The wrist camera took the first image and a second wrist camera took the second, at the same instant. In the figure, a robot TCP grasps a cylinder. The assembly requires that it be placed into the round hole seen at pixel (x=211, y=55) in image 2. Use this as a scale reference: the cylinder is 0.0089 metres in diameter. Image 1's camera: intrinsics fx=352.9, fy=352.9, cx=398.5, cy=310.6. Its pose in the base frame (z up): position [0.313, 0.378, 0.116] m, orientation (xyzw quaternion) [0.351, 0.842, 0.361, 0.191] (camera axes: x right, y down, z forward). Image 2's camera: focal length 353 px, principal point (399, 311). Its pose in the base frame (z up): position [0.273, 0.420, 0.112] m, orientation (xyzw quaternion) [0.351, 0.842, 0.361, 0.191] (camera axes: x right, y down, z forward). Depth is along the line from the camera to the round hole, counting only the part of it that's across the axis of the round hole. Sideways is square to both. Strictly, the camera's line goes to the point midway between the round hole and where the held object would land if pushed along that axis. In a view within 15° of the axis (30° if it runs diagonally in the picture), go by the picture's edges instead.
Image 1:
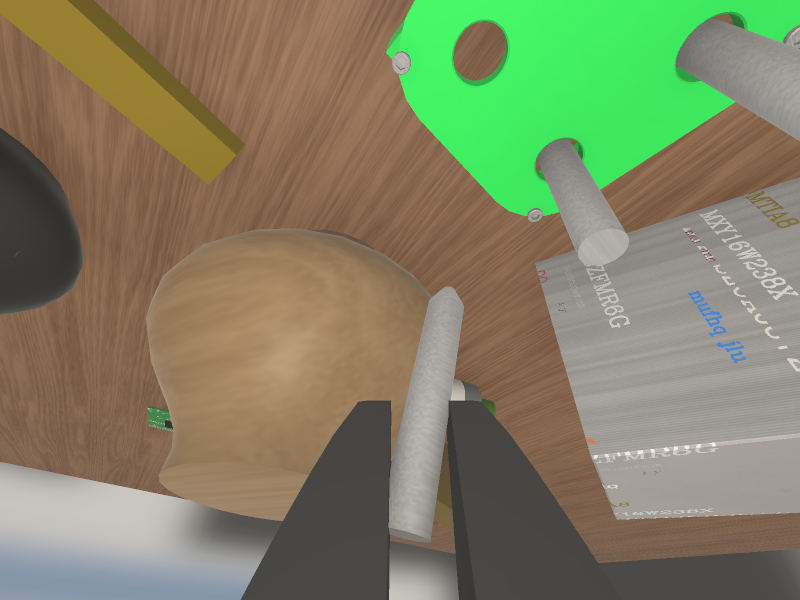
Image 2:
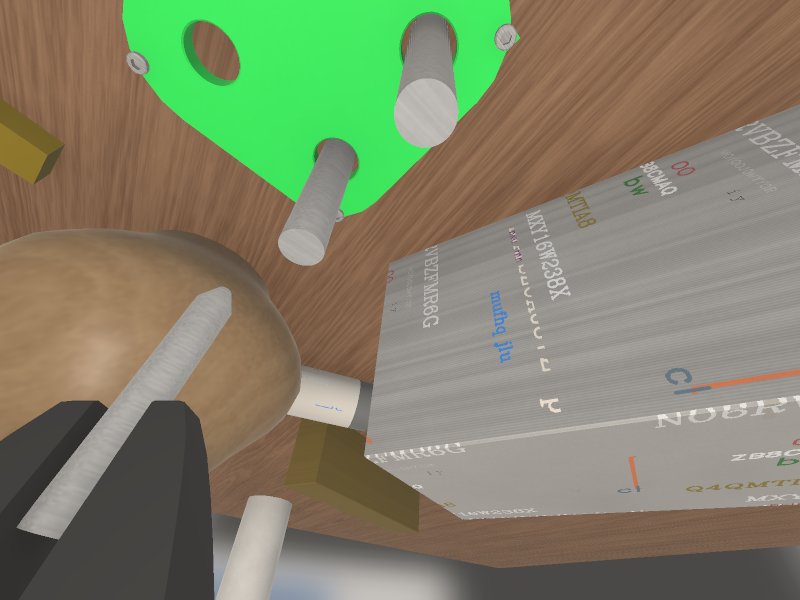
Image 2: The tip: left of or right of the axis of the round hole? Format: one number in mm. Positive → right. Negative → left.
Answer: 31.9

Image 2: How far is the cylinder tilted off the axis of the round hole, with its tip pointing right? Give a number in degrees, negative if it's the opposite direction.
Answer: 4

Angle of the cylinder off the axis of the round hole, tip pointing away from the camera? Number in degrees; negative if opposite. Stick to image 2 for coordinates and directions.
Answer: -8

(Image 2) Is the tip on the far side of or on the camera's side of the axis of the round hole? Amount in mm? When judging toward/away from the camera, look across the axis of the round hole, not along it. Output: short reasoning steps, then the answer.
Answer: Image 2: tip at (225, 290), round hole at (211, 55)
Image 1: tip at (448, 290), round hole at (480, 55)
Let g be the gap along the axis, d the offset away from image 2's camera, and s the offset to the right in image 2
s ≈ 31.9 mm
In image 2 it looks 31.1 mm out along the axis: 0.49 g + 0.83 d - 0.27 s = 31.1
In image 1 it looks -24.7 mm across the axis (right is positive): -0.98 d + 0.2 s = -24.7
Solving: g = 27.3 mm, d = 31.7 mm
So: Far side, 31.7 mm
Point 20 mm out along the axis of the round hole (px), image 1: (489, 84)
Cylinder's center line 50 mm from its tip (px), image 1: (410, 498)
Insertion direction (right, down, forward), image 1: [0.07, -0.74, 0.67]
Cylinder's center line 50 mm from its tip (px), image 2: (74, 498)
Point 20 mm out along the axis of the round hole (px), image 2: (164, 84)
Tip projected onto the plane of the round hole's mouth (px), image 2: (259, 229)
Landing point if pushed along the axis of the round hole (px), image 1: (446, 229)
